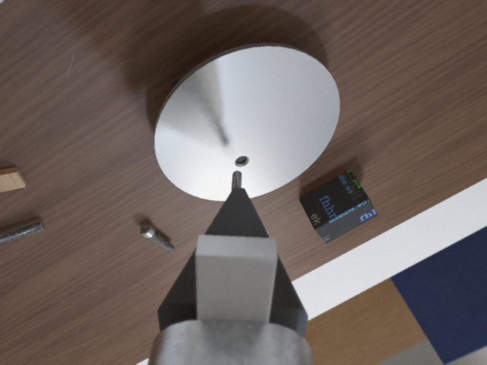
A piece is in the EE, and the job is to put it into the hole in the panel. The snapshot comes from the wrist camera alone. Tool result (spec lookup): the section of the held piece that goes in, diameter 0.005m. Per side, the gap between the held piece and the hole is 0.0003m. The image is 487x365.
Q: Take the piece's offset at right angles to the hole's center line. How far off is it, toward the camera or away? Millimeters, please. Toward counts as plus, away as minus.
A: +1.8 mm

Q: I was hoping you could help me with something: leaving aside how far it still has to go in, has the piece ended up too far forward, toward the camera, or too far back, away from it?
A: forward

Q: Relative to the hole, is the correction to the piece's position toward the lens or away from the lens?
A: Away from the lens

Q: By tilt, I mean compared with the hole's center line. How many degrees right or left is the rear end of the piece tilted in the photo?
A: 13.0° left.

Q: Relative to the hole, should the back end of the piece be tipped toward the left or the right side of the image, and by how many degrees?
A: Toward the right side, 13.0 degrees

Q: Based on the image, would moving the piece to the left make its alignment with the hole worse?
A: Yes

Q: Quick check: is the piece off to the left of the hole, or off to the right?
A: It's off to the left.

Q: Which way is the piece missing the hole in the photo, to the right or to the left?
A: It's missing it to the left.

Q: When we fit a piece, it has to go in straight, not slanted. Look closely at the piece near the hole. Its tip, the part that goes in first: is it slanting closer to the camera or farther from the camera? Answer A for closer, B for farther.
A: B

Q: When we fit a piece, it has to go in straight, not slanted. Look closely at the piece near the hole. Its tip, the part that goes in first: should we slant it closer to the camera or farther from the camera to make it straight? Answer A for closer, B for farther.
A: A
